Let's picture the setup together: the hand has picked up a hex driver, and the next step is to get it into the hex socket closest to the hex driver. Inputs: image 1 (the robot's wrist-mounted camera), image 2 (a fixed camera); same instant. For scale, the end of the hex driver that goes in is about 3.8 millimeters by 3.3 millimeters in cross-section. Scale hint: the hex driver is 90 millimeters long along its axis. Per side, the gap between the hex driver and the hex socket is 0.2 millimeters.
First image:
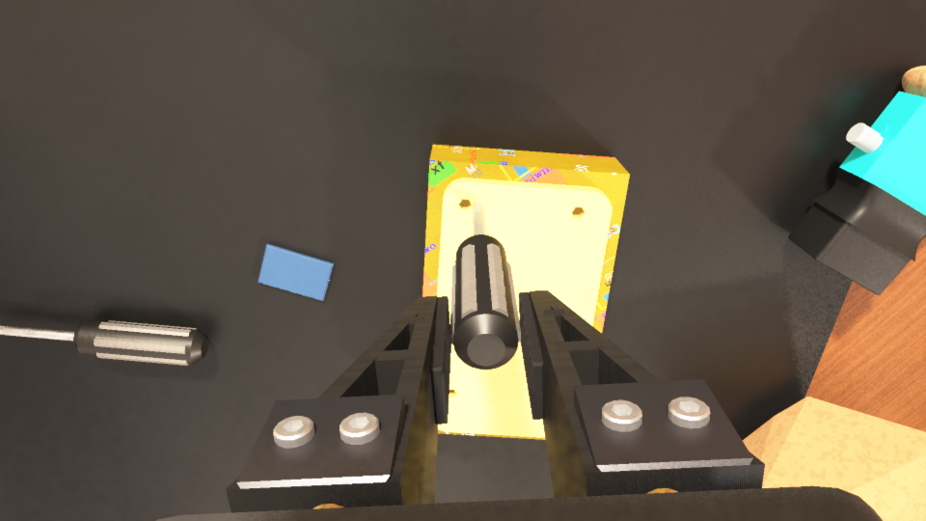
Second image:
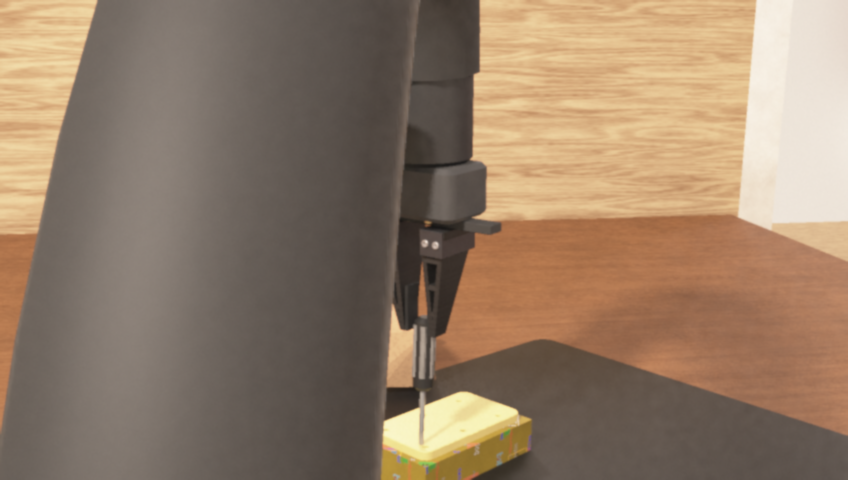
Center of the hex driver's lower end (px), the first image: [477, 206]
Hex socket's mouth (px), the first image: [465, 205]
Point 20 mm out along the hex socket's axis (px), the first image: [465, 225]
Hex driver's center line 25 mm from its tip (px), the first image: [479, 234]
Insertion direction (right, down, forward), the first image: [0.00, -0.39, 0.92]
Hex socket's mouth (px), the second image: [425, 446]
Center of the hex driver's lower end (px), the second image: [421, 444]
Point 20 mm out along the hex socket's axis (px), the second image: [426, 418]
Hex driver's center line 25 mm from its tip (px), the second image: [422, 409]
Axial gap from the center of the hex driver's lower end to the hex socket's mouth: 0.2 mm
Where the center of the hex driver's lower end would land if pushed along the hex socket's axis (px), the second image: [421, 444]
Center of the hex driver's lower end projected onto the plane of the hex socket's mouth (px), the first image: [477, 206]
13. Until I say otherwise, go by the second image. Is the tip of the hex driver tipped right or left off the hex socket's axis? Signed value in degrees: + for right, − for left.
-1
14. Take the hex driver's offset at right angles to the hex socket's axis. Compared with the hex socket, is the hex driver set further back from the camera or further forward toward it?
Further back
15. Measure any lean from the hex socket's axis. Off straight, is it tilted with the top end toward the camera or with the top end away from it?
Top away
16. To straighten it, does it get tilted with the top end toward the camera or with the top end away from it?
Top toward
